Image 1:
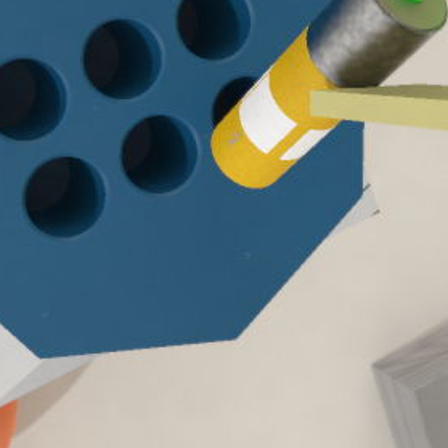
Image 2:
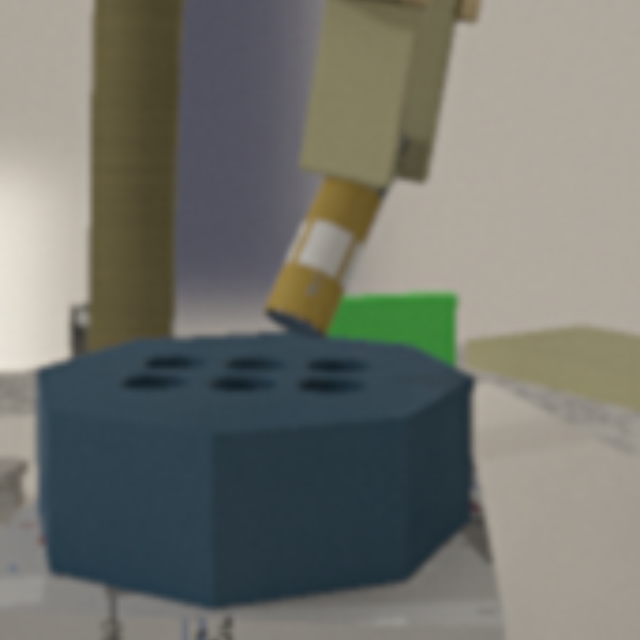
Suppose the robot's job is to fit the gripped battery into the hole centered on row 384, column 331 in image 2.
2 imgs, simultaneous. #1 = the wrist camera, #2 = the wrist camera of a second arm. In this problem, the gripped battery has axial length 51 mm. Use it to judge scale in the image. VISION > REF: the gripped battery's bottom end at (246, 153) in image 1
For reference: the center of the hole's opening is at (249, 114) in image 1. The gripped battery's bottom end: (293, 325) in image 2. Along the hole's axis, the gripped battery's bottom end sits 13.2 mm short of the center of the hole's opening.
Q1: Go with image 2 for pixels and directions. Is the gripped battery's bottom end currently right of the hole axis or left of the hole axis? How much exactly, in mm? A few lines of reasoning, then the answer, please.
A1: Tip at (293, 325), hole at (331, 384)
Gap along the axis ≈ 13.2 mm
Pushed straight in, it lands at (293, 386)
Its miss has a component of 38.1 px left
Scale that way ≈ 4.66 px/mm
Offset = 38.1 / 4.66 = 8.2 mm
Final answer: 8.2 mm left

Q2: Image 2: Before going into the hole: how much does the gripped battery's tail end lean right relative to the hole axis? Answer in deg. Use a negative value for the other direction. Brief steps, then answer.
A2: Tip at (293, 325)
30 mm back along its center line: (347, 204)
If it were straight, that would be at (294, 183)
The difference has a component of 53.5 px right
At about 4.63 px/mm, that's 53.5 / 4.63 = 11.6 mm
Its tail end leans asin(11.6 / 30) = 23° that way, so its tip points left
Final answer: 23

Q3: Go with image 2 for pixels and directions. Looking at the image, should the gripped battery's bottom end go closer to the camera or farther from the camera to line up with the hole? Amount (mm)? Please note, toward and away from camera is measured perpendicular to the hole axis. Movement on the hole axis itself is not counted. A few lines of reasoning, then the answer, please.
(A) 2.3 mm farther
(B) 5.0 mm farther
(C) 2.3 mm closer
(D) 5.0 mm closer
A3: Image 2: tip at (293, 325), hole at (331, 384)
Image 1: tip at (246, 153), hole at (249, 114)
Let g be the gap along the axis, d the offset away from image 2's camera, and s the offset to the right in image 2
s ≈ -8.2 mm
In image 2 it looks 12.3 mm out along the axis: 0.97 g + 0.23 d = 12.3
In image 1 it looks 6.9 mm across the axis (down is positive): -0.79 d - 0.62 s = 6.9
Solving: g = 13.2 mm, d = -2.3 mm
Final answer: A

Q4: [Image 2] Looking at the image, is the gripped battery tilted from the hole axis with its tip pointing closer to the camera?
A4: yes
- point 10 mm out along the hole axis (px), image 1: (270, 118)
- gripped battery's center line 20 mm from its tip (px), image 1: (302, 97)
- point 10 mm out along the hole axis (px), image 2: (332, 338)
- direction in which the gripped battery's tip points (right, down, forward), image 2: [-0.37, 0.86, -0.36]
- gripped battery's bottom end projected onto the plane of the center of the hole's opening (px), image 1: (219, 145)

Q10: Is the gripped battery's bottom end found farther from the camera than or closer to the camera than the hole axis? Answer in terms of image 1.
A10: closer
